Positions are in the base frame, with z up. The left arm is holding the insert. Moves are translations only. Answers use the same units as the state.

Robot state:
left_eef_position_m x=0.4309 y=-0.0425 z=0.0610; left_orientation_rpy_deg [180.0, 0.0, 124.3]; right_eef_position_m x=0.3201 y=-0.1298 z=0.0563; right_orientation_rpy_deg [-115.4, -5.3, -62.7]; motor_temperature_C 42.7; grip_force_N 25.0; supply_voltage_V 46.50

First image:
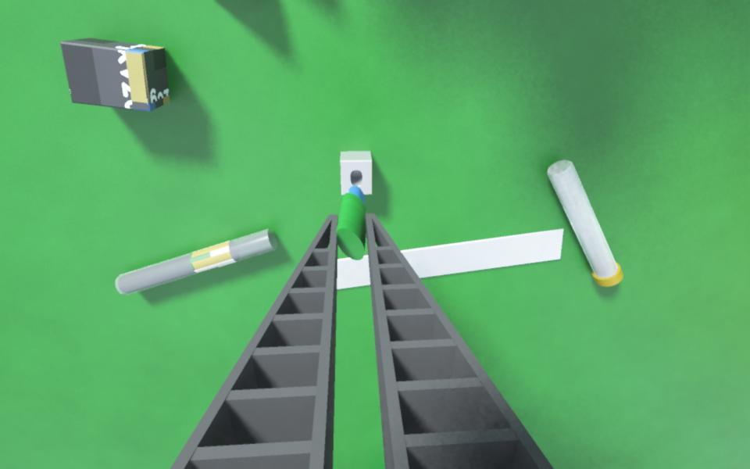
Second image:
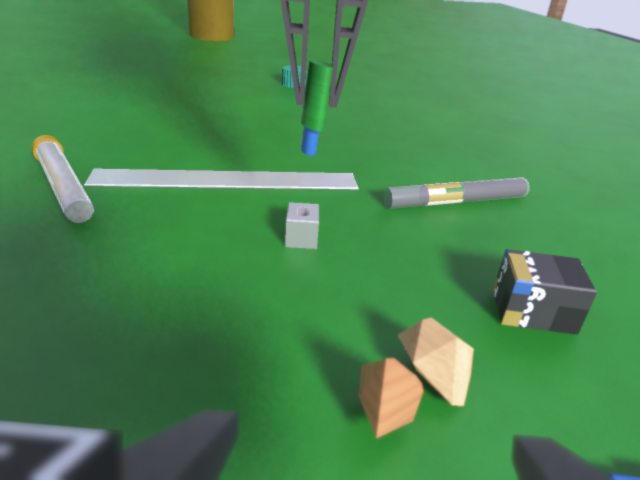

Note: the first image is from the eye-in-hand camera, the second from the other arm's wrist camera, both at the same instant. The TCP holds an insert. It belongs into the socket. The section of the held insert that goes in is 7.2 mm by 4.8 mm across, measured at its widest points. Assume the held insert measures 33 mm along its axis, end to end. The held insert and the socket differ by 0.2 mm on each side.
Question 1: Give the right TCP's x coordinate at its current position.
0.3201 m
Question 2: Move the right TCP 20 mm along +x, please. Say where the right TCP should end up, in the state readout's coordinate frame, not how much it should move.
x=0.3401 y=-0.1298 z=0.0563
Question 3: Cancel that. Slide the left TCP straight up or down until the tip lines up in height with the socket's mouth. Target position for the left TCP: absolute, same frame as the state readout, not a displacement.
x=0.4309 y=-0.0425 z=0.0318
